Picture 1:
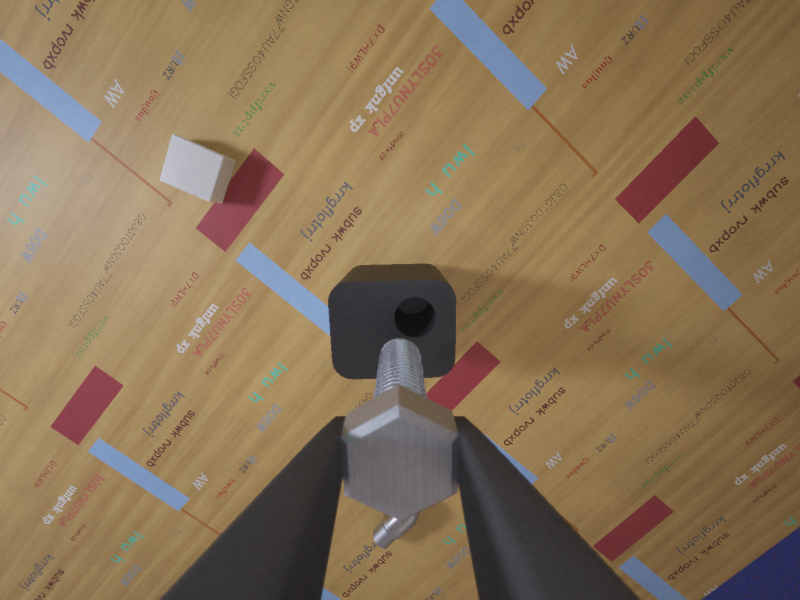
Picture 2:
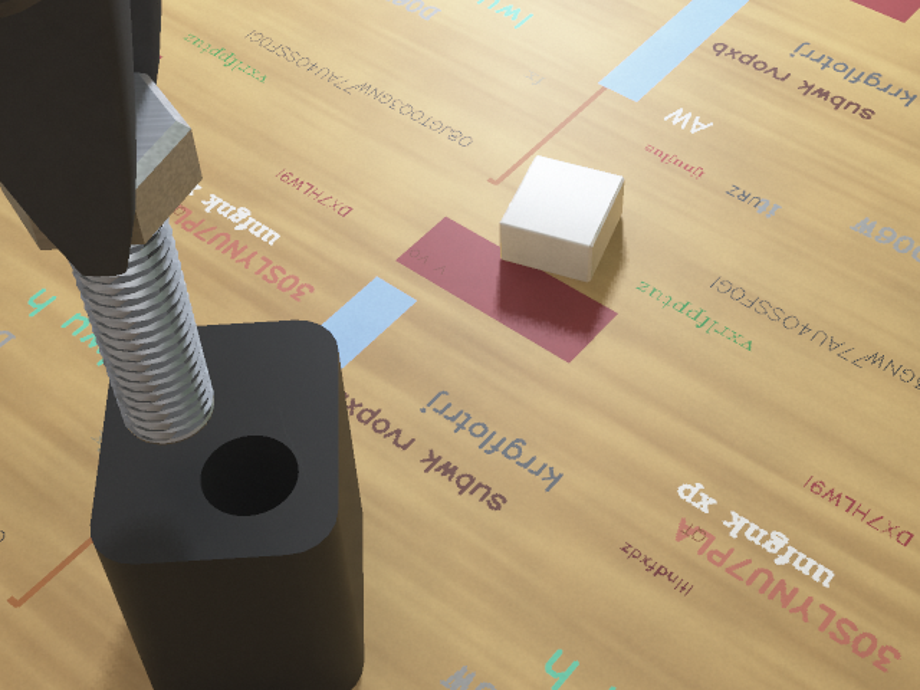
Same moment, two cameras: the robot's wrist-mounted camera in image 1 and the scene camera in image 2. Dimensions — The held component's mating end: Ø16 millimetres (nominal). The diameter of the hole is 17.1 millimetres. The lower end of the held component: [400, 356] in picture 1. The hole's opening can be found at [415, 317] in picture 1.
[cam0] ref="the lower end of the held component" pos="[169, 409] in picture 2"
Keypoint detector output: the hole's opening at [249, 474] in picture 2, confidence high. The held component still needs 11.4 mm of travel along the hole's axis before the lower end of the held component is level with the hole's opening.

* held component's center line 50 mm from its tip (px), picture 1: [400, 432]
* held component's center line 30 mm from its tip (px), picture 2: [134, 291]
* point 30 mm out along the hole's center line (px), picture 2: [222, 365]
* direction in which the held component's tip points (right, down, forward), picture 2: [0.03, 0.65, 0.76]
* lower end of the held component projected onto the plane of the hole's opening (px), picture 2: [181, 449]
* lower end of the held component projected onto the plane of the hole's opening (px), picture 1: [400, 346]
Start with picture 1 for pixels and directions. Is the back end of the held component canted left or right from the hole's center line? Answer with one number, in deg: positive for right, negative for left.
0
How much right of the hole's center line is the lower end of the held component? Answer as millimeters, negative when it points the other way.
-7.0
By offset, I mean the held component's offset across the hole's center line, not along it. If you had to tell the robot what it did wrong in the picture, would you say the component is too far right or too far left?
I'd say it's too far left.
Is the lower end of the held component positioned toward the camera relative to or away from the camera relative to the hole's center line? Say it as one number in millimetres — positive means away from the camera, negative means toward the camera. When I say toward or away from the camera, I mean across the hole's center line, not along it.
12.0
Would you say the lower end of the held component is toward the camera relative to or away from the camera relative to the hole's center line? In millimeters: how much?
away, 12.0 mm
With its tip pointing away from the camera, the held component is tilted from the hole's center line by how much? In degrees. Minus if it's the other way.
0
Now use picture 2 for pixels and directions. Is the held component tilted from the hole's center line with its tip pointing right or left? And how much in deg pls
0 degrees
